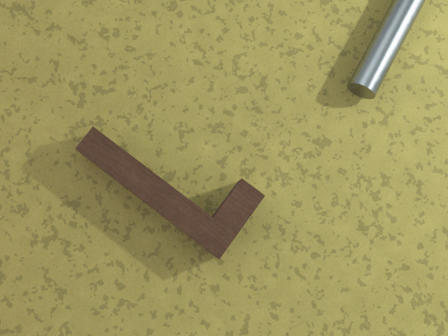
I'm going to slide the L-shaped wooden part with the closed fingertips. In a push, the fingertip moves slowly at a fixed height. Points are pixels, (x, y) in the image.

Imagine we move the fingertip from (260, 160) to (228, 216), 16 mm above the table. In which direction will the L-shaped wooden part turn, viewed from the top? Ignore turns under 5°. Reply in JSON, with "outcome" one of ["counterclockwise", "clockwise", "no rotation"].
{"outcome": "clockwise"}
